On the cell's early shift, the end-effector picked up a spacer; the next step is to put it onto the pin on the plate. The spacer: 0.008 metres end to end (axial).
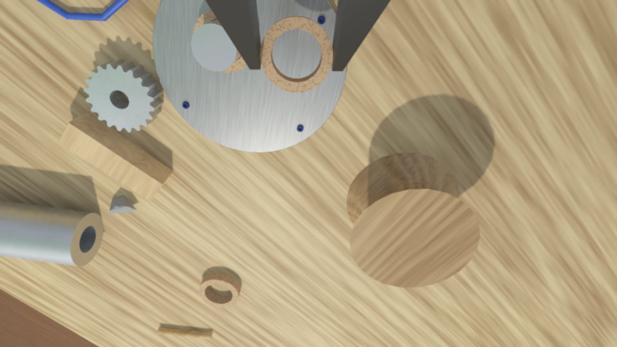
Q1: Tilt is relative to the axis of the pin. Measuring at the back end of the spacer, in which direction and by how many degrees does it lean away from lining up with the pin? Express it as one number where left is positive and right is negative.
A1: -5°
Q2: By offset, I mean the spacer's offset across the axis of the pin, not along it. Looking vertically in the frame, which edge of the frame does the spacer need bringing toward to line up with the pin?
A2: The top edge
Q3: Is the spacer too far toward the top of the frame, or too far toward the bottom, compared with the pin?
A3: Too far toward the bottom
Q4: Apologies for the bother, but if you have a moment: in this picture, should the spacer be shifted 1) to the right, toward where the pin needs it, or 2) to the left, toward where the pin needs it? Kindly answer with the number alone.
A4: 2
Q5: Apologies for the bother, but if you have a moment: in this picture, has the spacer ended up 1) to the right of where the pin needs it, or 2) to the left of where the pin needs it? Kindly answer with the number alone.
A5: 1
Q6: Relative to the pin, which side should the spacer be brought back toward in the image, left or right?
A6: Left
